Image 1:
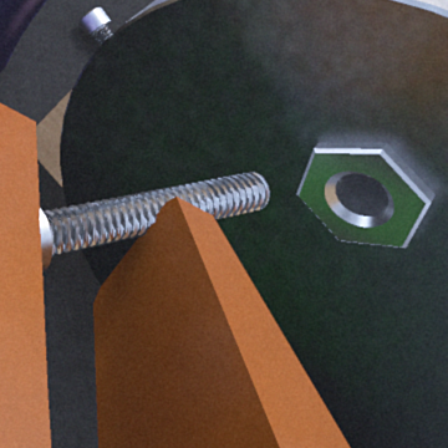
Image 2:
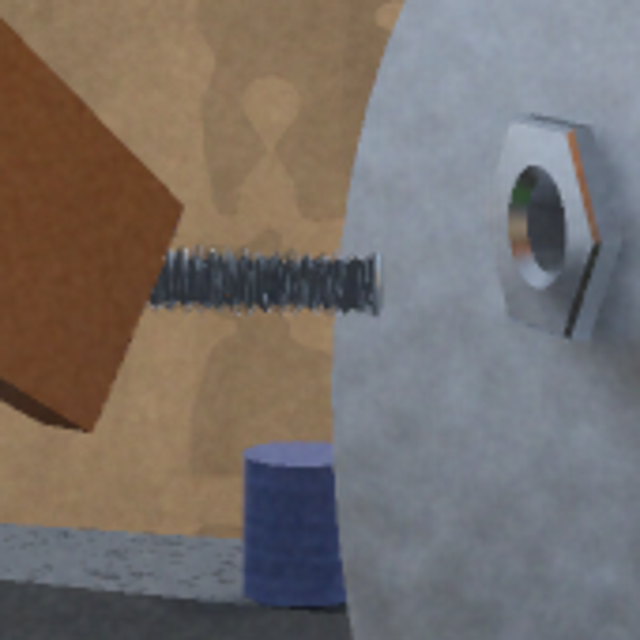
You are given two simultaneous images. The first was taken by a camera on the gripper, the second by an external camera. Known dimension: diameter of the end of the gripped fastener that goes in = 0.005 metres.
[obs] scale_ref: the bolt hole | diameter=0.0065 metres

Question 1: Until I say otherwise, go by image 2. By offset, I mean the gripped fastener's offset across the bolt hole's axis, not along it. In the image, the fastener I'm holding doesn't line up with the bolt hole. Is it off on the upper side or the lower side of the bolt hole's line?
lower

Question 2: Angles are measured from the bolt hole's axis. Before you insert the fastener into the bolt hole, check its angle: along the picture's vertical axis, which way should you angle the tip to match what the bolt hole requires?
Up

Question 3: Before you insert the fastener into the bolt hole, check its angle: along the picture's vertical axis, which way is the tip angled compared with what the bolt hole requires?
Down

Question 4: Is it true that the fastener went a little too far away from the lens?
Yes

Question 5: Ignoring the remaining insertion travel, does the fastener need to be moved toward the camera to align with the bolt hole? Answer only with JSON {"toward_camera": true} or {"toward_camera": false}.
{"toward_camera": true}

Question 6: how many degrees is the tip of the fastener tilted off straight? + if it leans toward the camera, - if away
+26°

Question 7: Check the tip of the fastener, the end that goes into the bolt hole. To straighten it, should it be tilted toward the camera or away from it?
Away from it

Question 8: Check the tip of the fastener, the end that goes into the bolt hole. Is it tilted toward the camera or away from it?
Toward the camera
